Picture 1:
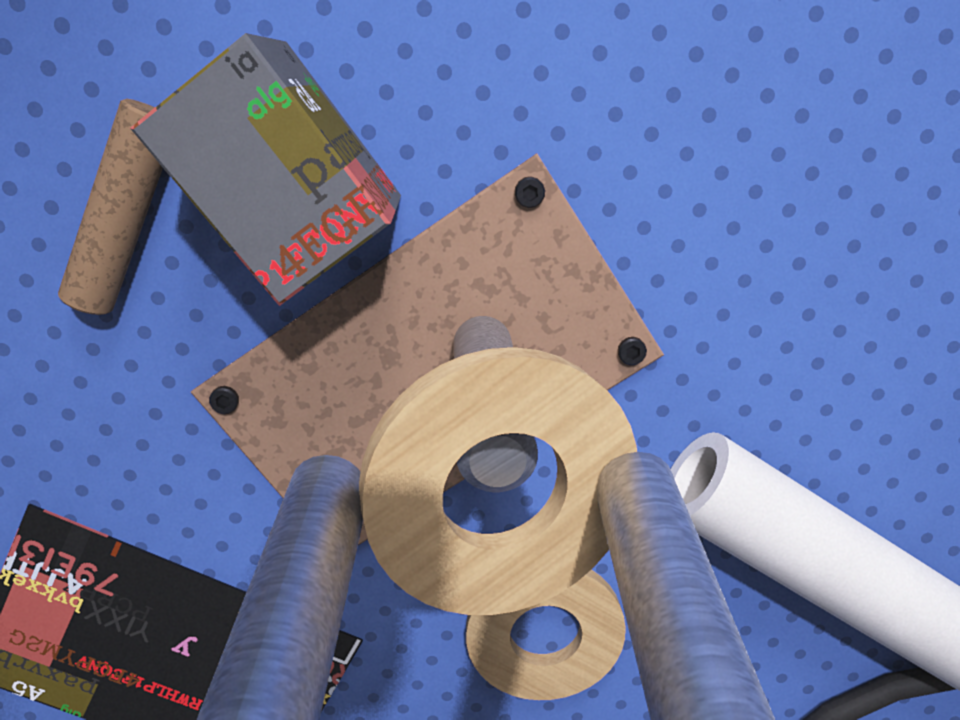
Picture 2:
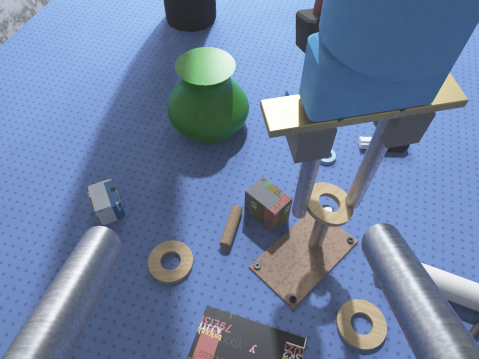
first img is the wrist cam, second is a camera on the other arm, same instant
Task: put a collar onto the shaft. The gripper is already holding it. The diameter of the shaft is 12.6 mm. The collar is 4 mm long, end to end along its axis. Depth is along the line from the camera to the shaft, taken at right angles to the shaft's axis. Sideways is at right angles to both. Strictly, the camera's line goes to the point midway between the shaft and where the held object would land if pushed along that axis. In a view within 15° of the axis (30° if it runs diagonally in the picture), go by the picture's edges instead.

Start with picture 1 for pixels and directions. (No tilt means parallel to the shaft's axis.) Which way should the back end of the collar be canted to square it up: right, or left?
It should be canted left.
